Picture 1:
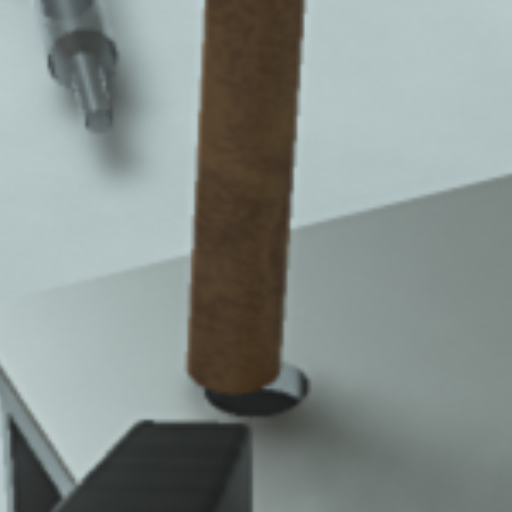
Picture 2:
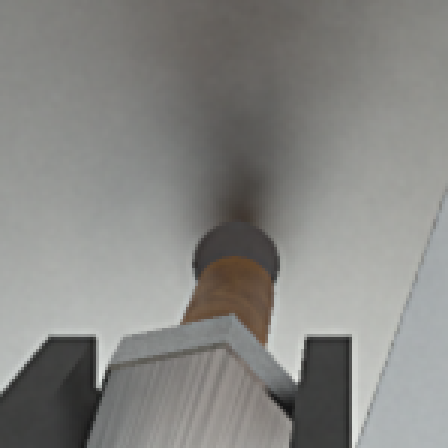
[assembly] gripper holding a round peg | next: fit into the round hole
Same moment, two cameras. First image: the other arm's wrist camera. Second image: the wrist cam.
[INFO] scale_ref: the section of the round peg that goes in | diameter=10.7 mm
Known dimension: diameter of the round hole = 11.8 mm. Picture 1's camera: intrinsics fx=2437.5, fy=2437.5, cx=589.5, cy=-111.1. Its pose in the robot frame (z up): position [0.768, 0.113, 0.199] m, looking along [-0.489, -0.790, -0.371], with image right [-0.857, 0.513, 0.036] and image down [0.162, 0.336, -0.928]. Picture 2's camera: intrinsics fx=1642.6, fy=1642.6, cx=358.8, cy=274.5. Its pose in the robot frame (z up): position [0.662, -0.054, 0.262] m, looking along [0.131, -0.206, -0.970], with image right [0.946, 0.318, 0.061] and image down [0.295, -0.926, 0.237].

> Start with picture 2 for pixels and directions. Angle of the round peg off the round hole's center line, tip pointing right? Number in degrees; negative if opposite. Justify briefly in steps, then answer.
Tip at [235, 294]
50 mm back along its center line: [207, 388]
If it were straight, that would be at [229, 411]
The difference has a component of 20.9 px left
At about 9.43 px/mm, that's 20.9 / 9.43 = 2.2 mm
Its back end leans asin(2.2 / 50) = 3° that way, so its tip points right
=> 3

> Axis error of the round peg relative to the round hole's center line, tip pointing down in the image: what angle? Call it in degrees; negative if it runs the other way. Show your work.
Tip at [235, 294]
50 mm back along its center line: [207, 388]
If it were straight, that would be at [229, 411]
The difference has a component of 22.6 px up in the image
At about 8.96 px/mm, that's 22.6 / 8.96 = 2.5 mm
Its back end leans asin(2.5 / 50) = 3° that way, so its tip points down in the image
=> 3

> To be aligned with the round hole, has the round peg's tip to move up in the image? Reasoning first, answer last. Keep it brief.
Tip at [235, 294], round hole at [236, 263]
Gap along the axis ≈ 0.7 mm
Pushed straight in, it lands at [235, 293]
Its miss has a component of 29.5 px down in the image
Scale that way ≈ 7.12 px/mm
Offset = 29.5 / 7.12 = 4.1 mm
=> yes
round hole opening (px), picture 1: [256, 387]
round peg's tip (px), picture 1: [233, 366]
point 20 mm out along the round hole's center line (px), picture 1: [254, 232]
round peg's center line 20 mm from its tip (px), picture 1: [242, 213]
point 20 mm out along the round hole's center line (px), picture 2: [234, 300]
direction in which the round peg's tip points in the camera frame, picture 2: [-0.02, -0.19, 0.98]
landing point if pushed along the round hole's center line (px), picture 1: [233, 372]
